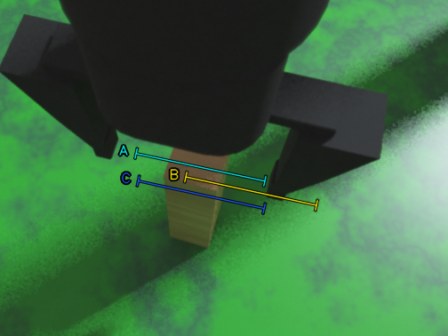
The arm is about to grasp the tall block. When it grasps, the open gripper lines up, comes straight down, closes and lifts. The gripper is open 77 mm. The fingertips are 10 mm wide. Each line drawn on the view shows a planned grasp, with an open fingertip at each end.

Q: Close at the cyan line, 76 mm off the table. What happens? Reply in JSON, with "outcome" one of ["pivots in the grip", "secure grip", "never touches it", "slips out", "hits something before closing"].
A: {"outcome": "secure grip"}
